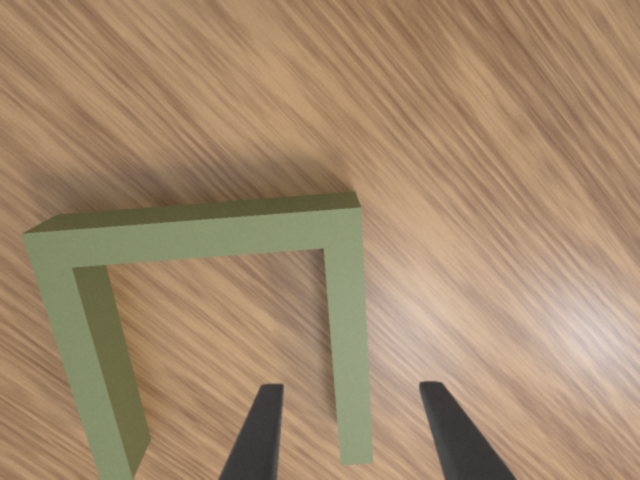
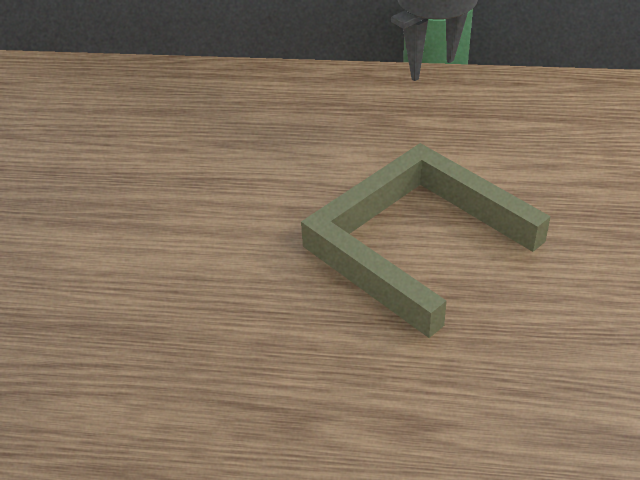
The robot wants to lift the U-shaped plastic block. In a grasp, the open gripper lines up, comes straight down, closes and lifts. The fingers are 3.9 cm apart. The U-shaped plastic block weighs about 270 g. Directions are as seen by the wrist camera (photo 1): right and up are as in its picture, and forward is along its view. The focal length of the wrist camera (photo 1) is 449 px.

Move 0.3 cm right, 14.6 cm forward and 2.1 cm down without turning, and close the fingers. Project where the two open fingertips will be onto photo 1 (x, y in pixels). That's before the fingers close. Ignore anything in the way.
[308, 343] and [371, 342]

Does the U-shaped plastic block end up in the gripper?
Yes

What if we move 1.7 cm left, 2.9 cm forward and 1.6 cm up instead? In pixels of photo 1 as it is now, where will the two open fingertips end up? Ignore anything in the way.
[241, 314] and [351, 313]

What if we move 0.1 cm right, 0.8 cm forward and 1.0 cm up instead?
[287, 345] and [414, 343]

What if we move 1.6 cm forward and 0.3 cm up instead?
[287, 362] and [407, 360]
